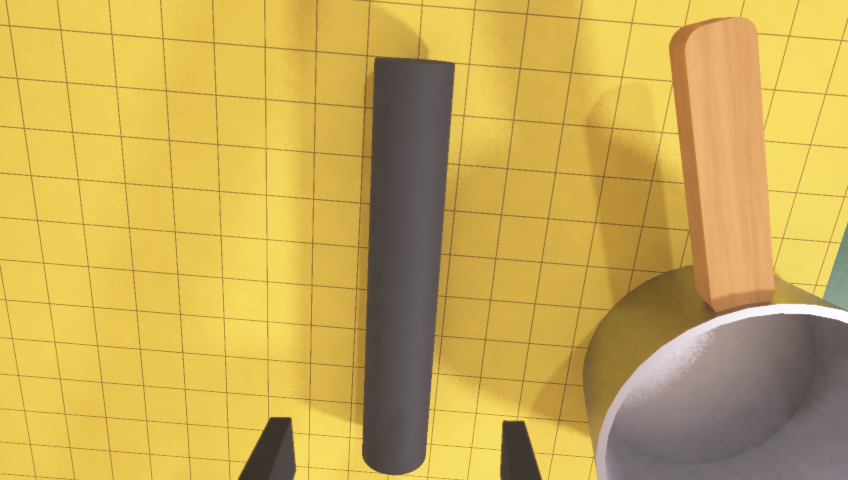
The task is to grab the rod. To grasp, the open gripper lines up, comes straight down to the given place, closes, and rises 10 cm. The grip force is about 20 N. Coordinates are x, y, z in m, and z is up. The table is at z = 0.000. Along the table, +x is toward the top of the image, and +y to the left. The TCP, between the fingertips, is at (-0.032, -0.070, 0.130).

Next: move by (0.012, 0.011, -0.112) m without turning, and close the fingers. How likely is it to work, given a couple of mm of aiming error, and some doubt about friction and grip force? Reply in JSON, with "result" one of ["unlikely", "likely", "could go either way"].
{"result": "likely"}

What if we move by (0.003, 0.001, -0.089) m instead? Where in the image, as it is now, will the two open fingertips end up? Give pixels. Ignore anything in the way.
(344, 287) and (476, 288)

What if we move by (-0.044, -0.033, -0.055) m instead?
(431, 446) and (575, 448)
